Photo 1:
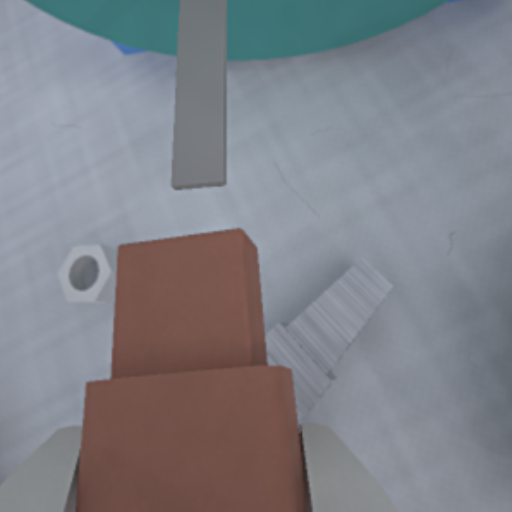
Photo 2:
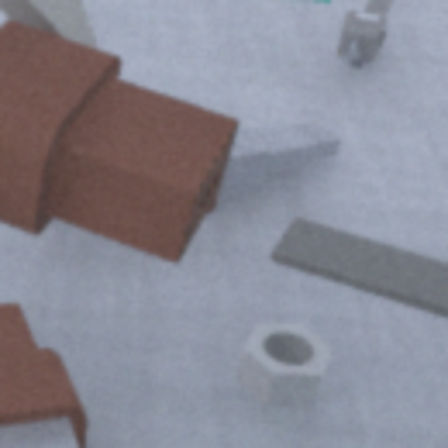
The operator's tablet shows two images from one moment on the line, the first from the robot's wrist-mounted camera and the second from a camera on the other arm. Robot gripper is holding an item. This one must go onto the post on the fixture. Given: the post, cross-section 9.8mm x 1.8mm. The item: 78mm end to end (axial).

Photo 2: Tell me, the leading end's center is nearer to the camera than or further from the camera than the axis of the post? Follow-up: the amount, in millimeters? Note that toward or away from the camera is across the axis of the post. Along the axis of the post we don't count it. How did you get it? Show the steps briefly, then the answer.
Photo 2: leading end at [210, 190], post at [282, 237]
Photo 1: leading end at [190, 245], post at [198, 187]
Let g be the gap along the axis, d the offset away from photo 2's camera, and s the offset downward in photo 2
s ≈ -3.0 mm
In photo 2 it looks 10.5 mm out along the axis: 0.98 g - 0.17 d = 10.5
In photo 1 it looks -1.1 mm across the axis (right is positive): -0.61 d + 0.79 s = -1.1
Solving: g = 10.4 mm, d = -2.1 mm
So: 2.1 mm nearer
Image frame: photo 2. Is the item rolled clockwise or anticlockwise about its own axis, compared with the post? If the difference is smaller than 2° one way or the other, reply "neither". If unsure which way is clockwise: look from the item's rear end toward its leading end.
clockwise
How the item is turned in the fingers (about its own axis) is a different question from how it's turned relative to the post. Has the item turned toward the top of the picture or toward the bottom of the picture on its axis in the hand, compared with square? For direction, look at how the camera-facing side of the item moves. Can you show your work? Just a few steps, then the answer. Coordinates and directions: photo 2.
Across its leading end, its midline runs from [200, 226] to [220, 153]
Square in the fingers, that would run from [203, 219] to [217, 160]
So it's rolled about 15° toward the top of the picture
So: up
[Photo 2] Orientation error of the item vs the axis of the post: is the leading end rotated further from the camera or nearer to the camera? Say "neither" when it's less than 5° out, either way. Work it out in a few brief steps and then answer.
Leading end at [210, 190]
20 mm back along its center line: [66, 139]
If it were straight, that would be at [70, 147]
The difference has a component of 7.6 px nearer to the camera
At about 2.79 px/mm, that's 7.6 / 2.79 = 2.7 mm
Its rear end leans asin(2.7 / 20) = 8° that way, so its leading end points further from the camera
So: further
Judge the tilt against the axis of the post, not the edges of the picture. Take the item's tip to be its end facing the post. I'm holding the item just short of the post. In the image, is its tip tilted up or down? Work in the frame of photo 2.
Down
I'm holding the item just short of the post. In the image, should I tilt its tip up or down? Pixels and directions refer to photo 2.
Up
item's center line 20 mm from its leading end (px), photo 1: [192, 391]
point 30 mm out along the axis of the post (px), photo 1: [193, 386]
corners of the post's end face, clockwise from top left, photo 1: [173, 188], [222, 184], [224, 186], [175, 190]
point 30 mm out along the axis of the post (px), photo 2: [71, 171]
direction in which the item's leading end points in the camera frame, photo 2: [0.91, 0.35, -0.21]
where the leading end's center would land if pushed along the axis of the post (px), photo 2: [287, 214]
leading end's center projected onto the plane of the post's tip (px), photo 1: [191, 182]
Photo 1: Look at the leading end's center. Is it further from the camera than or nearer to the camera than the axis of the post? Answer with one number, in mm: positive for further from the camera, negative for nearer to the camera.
-3.4
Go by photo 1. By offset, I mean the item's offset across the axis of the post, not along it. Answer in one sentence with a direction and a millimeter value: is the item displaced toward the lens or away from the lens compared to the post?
It is displaced 3.4 mm toward the lens.
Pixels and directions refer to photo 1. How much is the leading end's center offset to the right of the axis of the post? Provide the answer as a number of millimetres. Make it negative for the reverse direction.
-1.1
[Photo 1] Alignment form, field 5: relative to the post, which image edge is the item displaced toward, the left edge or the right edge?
Left edge
